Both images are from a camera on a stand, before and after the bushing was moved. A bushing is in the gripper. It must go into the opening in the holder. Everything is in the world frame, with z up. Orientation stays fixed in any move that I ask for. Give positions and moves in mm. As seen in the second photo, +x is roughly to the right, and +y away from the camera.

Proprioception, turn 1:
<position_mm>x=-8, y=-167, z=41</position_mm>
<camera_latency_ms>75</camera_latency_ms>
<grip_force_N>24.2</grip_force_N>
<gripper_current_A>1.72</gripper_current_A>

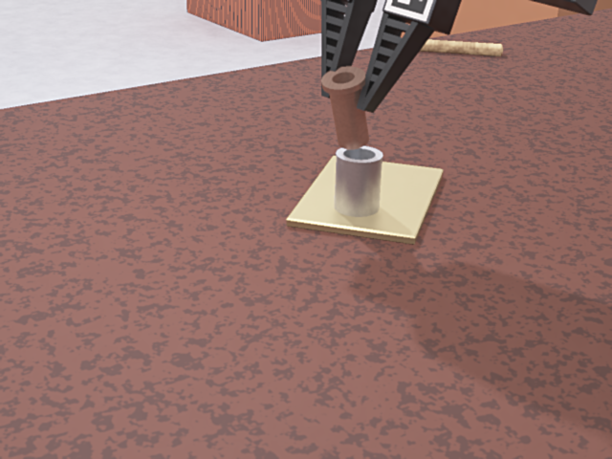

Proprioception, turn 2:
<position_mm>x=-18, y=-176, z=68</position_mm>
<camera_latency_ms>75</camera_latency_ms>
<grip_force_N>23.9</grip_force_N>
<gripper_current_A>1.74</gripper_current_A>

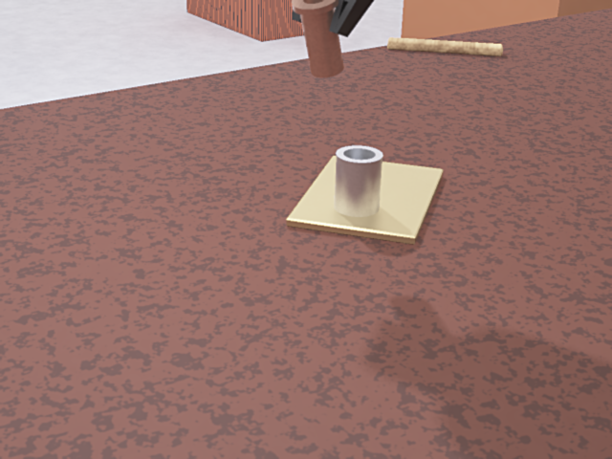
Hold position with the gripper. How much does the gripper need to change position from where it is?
x=0, y=0, z=0
